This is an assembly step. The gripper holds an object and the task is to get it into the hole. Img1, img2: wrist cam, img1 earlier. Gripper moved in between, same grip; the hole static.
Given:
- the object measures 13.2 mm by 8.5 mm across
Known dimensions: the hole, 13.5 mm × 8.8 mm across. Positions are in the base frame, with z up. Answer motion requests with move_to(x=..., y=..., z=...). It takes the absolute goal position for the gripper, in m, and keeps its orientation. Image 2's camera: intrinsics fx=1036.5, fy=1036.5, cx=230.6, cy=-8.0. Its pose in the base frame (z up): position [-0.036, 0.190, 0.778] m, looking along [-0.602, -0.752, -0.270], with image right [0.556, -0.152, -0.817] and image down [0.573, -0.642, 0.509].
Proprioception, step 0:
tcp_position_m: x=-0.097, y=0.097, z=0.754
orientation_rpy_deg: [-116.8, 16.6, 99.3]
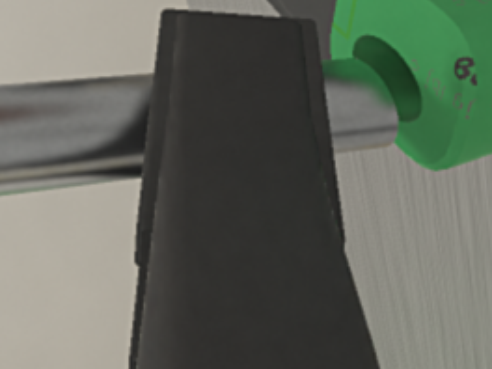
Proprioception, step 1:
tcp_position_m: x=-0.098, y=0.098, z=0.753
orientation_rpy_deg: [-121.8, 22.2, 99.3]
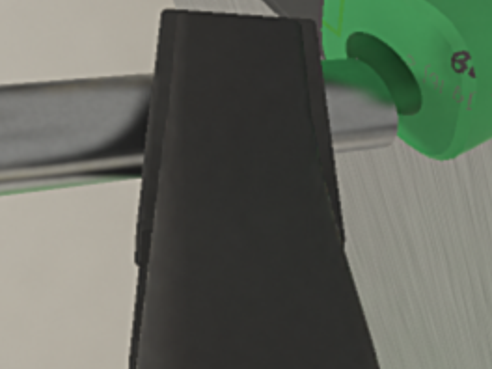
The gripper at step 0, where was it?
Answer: x=-0.097, y=0.097, z=0.754
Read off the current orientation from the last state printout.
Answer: [-121.8, 22.2, 99.3]
